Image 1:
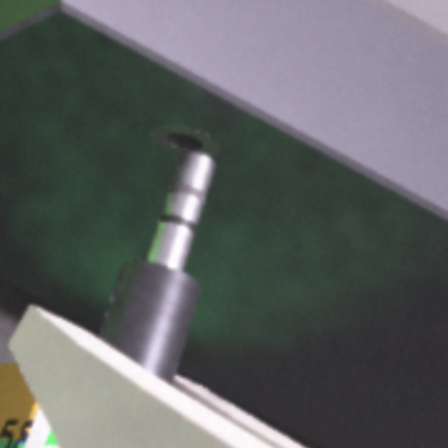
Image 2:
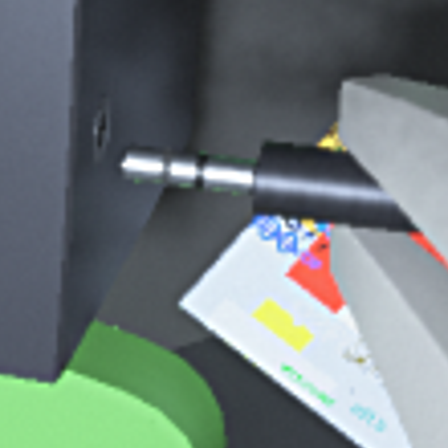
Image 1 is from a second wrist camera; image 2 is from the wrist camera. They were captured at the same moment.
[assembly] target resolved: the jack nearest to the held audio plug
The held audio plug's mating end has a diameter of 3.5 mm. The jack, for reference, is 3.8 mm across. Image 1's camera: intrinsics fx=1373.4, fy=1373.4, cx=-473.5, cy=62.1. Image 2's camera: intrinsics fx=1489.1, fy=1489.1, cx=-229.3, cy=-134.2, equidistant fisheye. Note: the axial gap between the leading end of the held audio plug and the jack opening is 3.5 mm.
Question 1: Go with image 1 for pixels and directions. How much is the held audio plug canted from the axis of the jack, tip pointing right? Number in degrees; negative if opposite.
0.5

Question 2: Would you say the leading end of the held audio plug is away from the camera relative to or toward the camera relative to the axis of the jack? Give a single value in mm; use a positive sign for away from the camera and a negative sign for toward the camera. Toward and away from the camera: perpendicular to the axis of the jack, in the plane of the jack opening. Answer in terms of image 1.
-4.9
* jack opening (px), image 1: (184, 141)
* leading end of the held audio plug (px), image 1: (198, 156)
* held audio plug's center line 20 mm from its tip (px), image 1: (143, 331)
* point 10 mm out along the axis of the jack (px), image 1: (159, 223)
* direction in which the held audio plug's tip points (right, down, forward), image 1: [0.43, -0.85, 0.32]
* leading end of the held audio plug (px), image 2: (123, 161)
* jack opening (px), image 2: (101, 130)
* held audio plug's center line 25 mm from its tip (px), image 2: (367, 190)
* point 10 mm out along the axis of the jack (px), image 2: (194, 140)
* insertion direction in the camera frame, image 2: [-0.90, -0.06, 0.42]
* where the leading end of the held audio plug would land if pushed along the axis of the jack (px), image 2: (89, 157)
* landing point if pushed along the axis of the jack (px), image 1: (207, 126)
